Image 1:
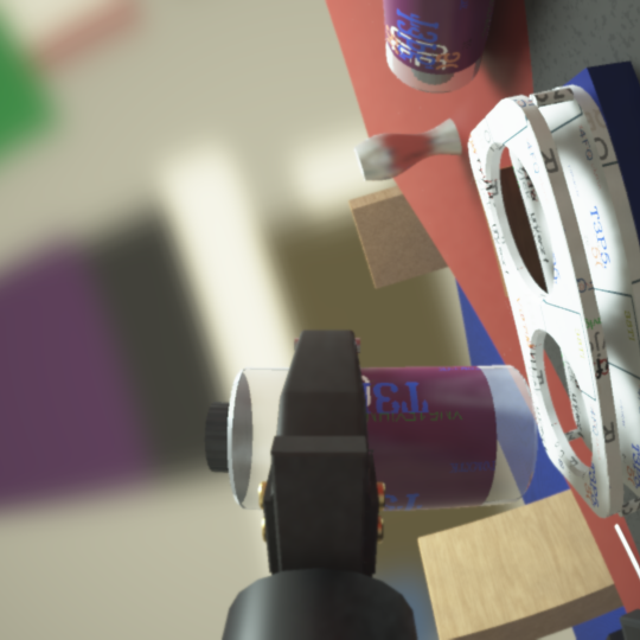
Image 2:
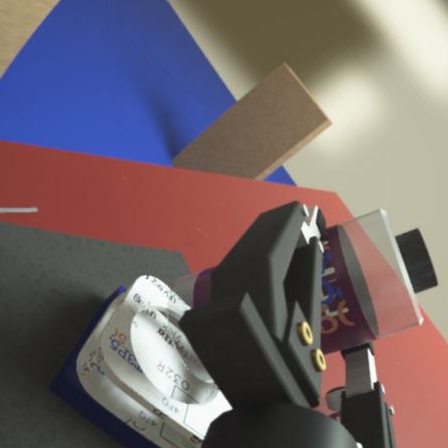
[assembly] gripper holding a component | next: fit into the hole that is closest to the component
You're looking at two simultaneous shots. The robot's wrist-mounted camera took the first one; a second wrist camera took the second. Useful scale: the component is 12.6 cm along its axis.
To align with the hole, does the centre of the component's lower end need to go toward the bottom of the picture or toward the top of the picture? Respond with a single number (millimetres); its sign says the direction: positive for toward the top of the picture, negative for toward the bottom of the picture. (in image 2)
-3.8
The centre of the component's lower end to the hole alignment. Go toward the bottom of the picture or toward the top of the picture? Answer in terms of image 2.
down
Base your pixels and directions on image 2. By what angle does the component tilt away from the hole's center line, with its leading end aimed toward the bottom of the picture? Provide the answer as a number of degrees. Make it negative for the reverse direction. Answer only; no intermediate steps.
-17
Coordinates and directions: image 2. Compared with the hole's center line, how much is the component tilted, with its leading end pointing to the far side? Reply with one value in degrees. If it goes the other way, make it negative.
-4
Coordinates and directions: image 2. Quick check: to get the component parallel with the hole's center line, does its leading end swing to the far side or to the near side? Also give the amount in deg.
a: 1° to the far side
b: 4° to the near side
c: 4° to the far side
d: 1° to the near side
c
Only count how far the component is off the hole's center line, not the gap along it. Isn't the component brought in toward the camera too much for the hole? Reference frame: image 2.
Yes
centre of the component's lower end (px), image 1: x=512, y=434
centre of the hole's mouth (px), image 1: x=558, y=403
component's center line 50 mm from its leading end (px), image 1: x=397, y=438
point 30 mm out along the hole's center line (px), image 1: x=495, y=425
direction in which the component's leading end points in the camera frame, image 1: [1.00, 0.00, 0.00]
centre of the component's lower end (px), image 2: x=197, y=329
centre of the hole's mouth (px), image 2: x=178, y=351
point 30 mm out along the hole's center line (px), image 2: x=212, y=327
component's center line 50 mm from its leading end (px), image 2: x=281, y=305
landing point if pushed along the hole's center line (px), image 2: x=170, y=349
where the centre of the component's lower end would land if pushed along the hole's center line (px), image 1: x=562, y=416
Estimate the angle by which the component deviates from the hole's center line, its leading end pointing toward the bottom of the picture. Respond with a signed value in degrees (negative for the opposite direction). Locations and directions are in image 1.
14
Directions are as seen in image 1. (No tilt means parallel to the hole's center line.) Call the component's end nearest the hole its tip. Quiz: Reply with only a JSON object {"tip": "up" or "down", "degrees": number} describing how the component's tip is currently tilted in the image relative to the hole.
{"tip": "down", "degrees": 14}
